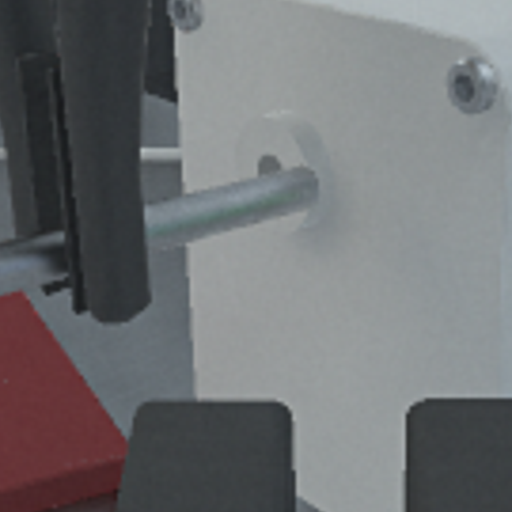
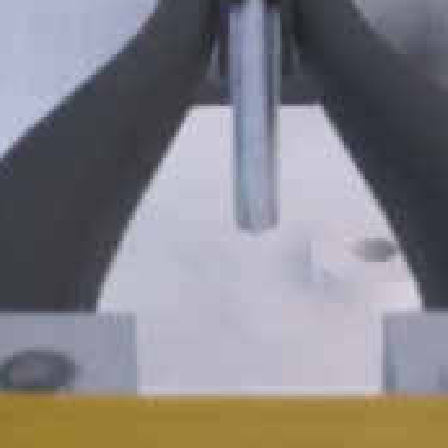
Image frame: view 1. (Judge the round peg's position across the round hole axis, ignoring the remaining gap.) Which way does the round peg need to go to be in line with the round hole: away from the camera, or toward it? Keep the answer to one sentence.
It needs to go away from the camera.
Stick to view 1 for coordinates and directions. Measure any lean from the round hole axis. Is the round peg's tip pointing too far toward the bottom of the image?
Yes
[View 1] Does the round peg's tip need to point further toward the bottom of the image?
No
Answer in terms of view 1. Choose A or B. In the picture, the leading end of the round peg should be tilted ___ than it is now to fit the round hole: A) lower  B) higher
B
